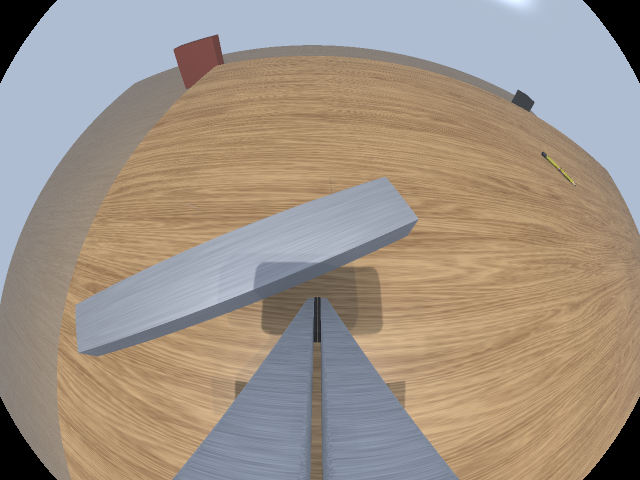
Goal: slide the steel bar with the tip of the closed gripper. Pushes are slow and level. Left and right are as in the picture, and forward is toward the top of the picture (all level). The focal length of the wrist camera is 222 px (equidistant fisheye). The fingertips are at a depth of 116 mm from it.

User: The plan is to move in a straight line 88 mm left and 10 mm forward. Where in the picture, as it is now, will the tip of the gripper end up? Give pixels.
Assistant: [179, 278]

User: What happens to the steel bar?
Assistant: It slides along with almost no turn.
